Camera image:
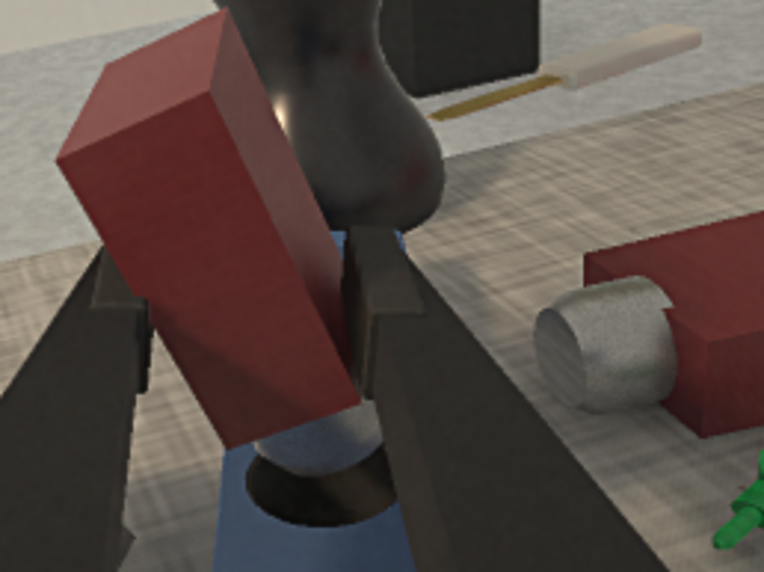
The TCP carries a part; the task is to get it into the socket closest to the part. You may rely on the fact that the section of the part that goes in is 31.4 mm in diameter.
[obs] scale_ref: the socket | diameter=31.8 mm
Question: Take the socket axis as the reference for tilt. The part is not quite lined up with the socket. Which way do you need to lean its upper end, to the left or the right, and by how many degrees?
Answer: To the right, 19°

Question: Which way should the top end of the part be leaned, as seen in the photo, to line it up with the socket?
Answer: Right

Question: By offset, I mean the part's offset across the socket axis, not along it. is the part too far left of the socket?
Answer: no
